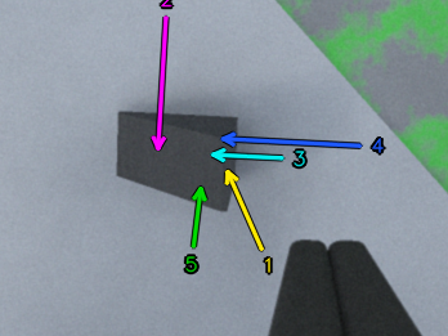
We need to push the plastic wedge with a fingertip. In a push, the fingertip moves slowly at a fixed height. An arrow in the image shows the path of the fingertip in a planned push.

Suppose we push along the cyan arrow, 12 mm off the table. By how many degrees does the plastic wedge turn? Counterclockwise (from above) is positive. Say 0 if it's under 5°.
0
